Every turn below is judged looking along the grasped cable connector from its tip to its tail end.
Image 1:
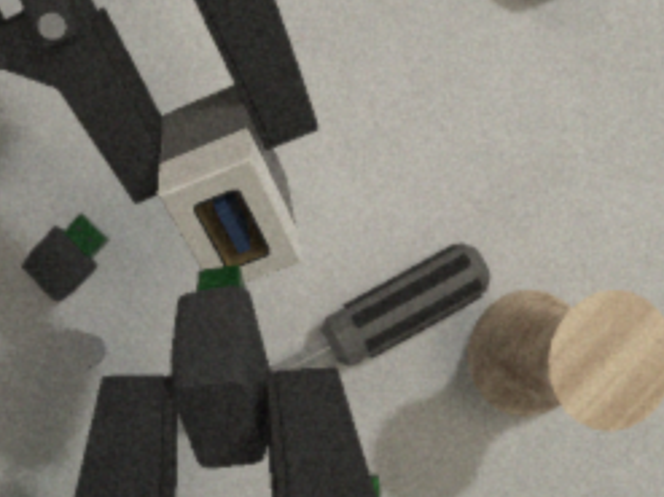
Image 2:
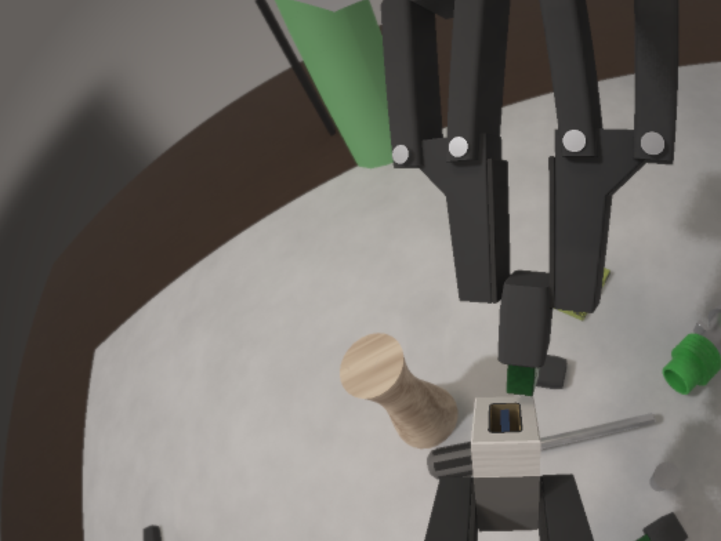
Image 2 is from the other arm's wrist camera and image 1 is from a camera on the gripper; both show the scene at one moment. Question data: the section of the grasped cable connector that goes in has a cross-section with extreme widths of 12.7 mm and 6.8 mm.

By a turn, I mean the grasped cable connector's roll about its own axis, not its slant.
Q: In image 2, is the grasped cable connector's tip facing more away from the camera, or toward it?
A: Away

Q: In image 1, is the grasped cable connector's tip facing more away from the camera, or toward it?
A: Away

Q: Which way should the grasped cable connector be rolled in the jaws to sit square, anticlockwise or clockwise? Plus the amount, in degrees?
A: 11° anticlockwise
